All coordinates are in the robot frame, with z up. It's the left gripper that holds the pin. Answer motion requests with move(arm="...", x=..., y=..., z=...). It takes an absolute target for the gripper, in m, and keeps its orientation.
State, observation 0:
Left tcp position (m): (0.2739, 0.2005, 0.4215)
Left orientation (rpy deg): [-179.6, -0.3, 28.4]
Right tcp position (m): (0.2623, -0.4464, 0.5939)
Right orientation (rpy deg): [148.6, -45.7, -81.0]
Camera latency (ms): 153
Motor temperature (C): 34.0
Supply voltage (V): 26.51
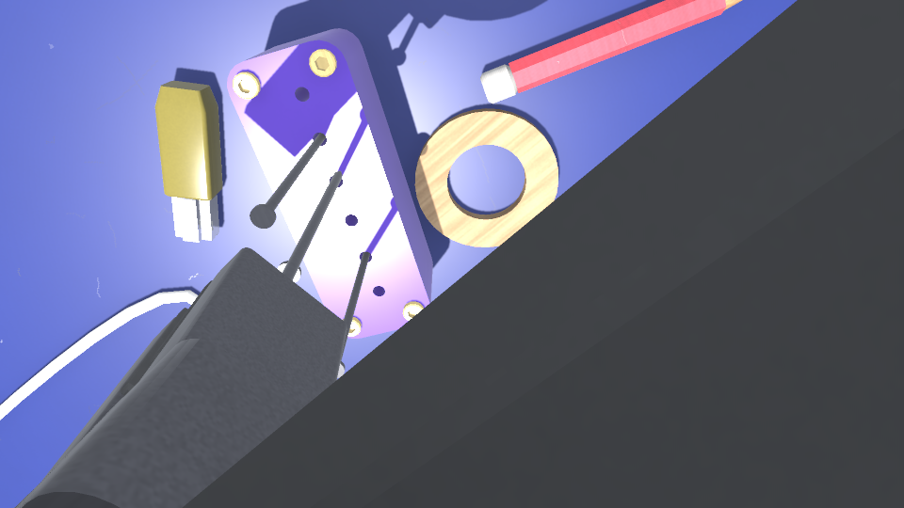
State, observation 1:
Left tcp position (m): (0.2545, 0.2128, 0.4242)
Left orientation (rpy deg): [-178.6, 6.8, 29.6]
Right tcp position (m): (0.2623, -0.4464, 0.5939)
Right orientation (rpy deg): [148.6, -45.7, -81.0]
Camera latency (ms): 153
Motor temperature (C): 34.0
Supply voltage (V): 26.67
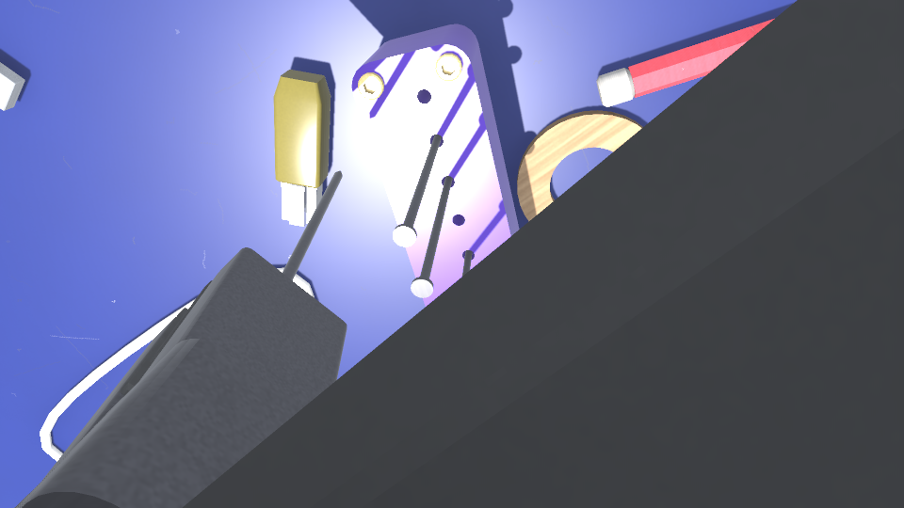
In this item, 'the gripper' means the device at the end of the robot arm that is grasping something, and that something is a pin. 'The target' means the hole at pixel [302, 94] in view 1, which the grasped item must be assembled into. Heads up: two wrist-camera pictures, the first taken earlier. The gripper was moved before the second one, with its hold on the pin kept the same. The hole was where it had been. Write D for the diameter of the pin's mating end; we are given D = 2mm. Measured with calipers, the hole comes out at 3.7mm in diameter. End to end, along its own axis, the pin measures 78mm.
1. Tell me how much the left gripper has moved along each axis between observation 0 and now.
(-0.0194, 0.0123, 0.0027)

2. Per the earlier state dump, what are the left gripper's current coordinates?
(0.2545, 0.2128, 0.4242)
